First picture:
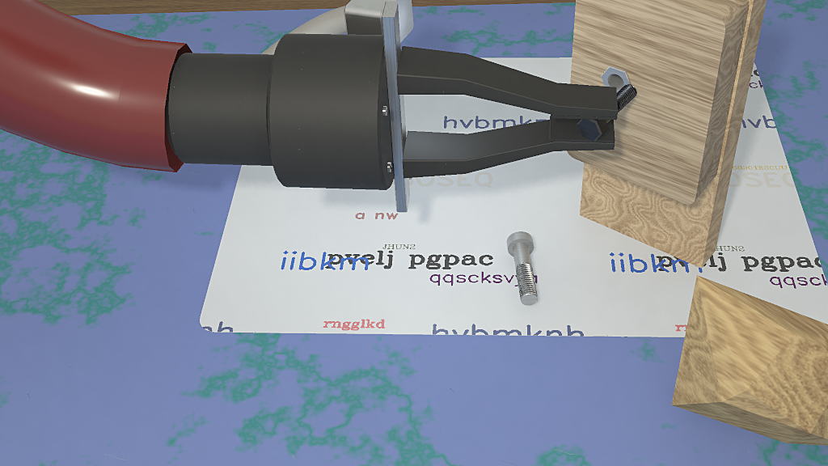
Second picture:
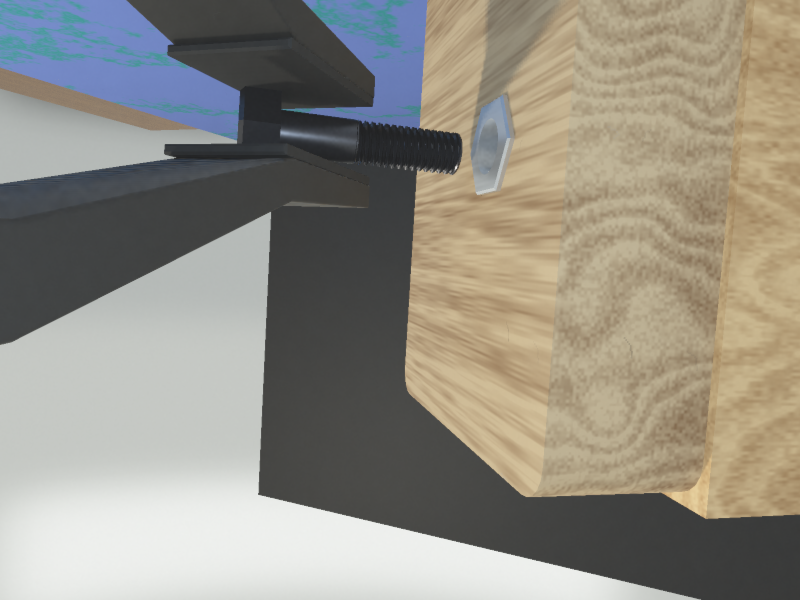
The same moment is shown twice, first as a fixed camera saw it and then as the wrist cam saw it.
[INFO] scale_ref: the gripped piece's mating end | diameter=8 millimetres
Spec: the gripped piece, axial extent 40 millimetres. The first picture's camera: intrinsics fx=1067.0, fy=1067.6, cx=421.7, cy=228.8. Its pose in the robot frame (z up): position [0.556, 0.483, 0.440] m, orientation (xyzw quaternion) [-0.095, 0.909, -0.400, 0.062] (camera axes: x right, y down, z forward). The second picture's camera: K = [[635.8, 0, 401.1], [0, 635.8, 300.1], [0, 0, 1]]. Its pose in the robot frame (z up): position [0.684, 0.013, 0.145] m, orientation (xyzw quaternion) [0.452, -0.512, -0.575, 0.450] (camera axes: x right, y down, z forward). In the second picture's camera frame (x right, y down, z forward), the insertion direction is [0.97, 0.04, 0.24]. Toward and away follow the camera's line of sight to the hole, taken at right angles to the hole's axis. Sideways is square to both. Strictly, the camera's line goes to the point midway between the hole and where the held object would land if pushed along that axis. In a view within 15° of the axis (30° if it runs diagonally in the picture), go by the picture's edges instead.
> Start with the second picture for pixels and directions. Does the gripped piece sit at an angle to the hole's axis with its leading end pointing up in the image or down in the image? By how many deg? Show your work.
Leading end at [455, 154]
30 mm back along its center line: [294, 134]
If it were straight, that would be at [293, 137]
The difference has a component of 3.4 px up in the image
At about 5.87 px/mm, that's 3.4 / 5.87 = 0.6 mm
Its tail end leans asin(0.6 / 30) = 1° that way, so its leading end points down in the image
Answer: 1° down
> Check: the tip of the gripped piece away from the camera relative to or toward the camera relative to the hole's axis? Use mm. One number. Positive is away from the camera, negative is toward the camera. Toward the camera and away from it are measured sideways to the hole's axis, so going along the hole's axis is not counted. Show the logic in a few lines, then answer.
The second picture: leading end at [455, 154], hole at [487, 146]
The first picture: leading end at [630, 90], hole at [615, 82]
Let g be the gap along the axis, d the offset away from the second picture's camera, and s the offset downward in the second picture
s ≈ 1.9 mm
In the second picture it looks 5.7 mm out along the axis: 0.94 g + 0.35 d = 5.7
In the first picture it looks 8.2 mm across the axis (down is positive): 0.92 d - 0.39 s = 8.2
Solving: g = 2.4 mm, d = 9.7 mm
Answer: 9.7
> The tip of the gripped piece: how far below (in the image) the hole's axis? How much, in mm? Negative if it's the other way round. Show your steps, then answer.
Leading end at [455, 154], hole at [487, 146]
Gap along the axis ≈ 2.5 mm
Pushed straight in, it lands at [468, 155]
Its miss has a component of 10.8 px down in the image
Scale that way ≈ 5.7 px/mm
Offset = 10.8 / 5.7 = 1.9 mm
Answer: 1.9
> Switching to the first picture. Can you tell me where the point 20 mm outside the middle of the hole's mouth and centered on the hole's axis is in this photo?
[595, 101]
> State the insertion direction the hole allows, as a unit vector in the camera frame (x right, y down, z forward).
[0.60, -0.55, 0.58]
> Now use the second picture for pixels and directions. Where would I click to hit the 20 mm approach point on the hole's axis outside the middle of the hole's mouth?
[374, 134]
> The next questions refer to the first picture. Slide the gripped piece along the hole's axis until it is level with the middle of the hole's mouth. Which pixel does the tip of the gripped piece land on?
[632, 88]
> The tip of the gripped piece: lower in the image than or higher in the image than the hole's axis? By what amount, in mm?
8.3 mm lower
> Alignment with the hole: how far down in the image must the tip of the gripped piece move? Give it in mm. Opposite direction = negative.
-8.3
